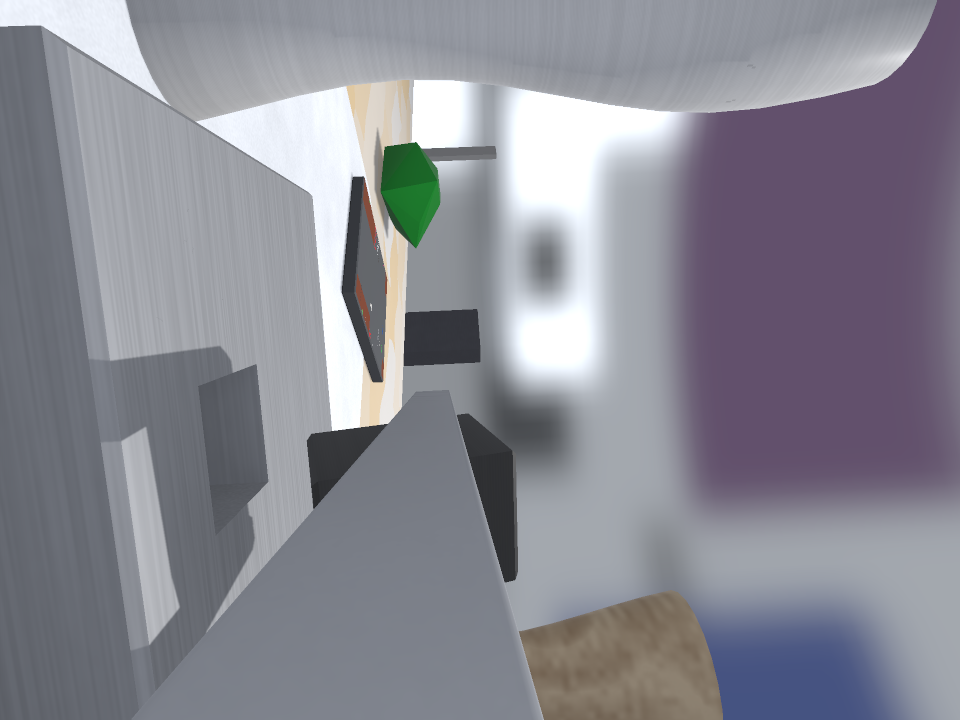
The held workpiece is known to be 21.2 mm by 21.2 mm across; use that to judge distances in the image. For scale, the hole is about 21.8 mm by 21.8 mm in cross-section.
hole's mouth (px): (238, 440)
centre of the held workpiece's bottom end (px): (314, 521)
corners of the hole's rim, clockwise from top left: (198, 386), (256, 363), (268, 481), (215, 535)
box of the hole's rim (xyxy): [198, 363, 268, 535]
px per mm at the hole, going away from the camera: 2.6
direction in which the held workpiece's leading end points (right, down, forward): [-0.94, 0.09, -0.32]
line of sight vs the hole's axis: 68°
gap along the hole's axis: 12.7 mm
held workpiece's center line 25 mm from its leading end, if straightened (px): (478, 511)
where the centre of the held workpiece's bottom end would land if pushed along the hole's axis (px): (230, 525)
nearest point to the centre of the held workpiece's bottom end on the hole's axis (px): (318, 436)
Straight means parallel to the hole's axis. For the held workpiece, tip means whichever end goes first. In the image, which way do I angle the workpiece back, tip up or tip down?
Tip up
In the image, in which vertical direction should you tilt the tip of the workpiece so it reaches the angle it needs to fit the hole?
Up
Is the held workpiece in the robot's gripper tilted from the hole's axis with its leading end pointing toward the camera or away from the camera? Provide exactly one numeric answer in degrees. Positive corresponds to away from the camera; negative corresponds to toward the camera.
-16
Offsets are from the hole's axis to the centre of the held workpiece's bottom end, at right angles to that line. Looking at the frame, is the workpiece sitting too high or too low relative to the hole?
Too low
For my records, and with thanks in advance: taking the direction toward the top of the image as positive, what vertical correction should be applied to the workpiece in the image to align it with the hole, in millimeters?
+13.0 mm
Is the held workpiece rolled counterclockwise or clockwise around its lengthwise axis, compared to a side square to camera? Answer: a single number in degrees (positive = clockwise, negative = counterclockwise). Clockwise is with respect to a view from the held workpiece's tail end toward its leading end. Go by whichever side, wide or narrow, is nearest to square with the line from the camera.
-26
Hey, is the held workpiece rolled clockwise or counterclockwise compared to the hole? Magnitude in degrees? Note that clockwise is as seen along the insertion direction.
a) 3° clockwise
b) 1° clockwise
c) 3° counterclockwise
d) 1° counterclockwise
c
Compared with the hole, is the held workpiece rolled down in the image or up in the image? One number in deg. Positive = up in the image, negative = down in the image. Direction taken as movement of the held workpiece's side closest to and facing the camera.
-3
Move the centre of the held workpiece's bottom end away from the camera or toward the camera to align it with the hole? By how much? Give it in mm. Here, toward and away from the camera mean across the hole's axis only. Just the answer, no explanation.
away, 1.9 mm
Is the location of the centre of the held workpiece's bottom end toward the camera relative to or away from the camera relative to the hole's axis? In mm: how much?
toward, 1.9 mm
